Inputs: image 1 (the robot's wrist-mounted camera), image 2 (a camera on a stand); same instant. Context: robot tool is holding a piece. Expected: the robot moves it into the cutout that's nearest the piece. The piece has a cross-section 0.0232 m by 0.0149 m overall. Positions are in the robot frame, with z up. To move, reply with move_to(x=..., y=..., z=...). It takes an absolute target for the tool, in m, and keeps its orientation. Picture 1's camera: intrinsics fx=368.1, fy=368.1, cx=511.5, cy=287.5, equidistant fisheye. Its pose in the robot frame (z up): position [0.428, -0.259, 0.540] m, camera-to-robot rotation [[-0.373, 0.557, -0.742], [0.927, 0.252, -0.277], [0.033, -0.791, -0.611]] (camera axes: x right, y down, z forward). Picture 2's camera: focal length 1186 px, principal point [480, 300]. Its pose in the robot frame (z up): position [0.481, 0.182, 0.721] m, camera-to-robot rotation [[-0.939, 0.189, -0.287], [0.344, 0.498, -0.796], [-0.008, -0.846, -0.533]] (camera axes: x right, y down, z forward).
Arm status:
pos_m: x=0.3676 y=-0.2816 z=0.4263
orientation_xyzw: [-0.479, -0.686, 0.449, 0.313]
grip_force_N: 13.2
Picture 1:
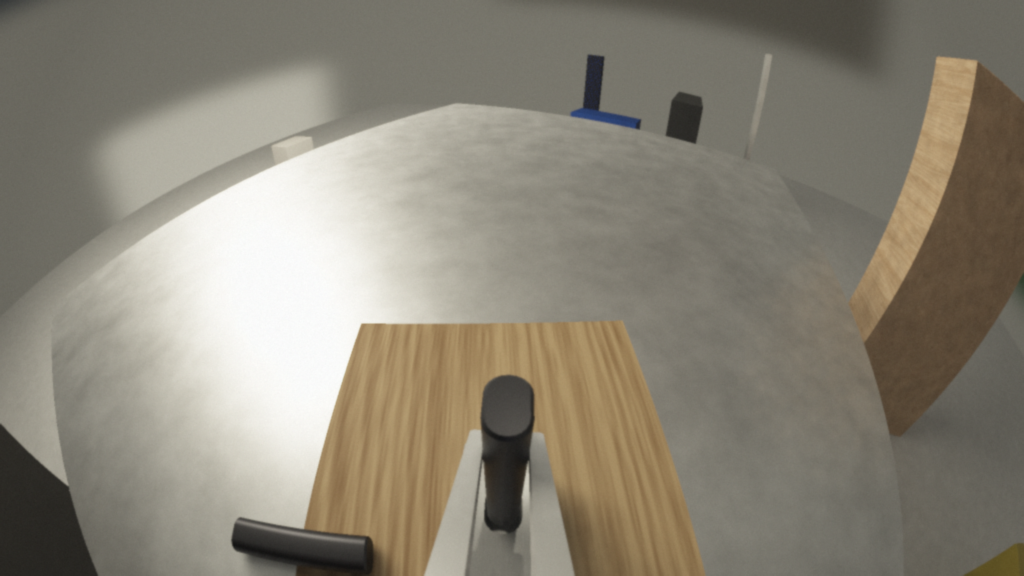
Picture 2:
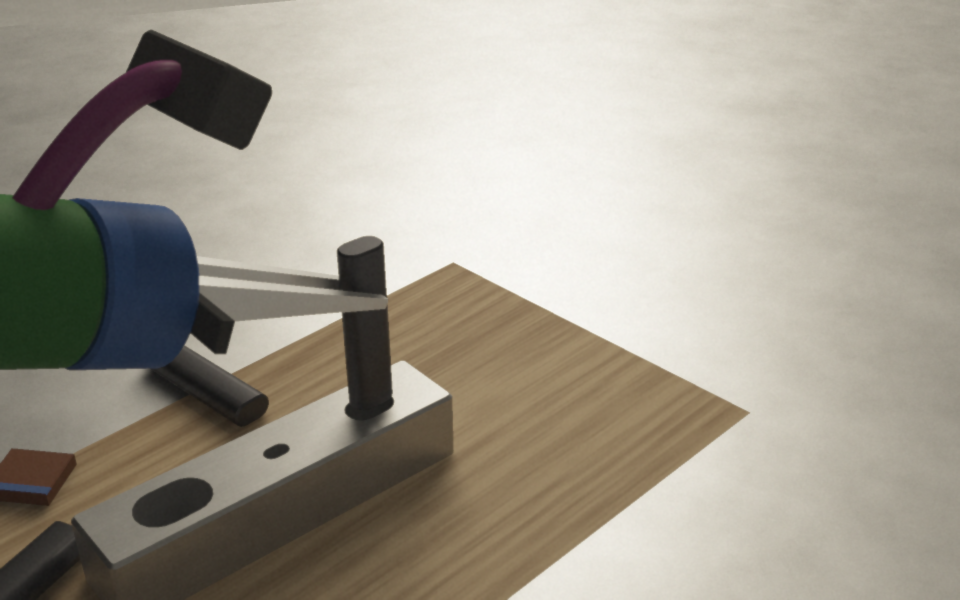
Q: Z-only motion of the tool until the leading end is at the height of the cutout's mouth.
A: move_to(x=0.3676, y=-0.2816, z=0.4229)
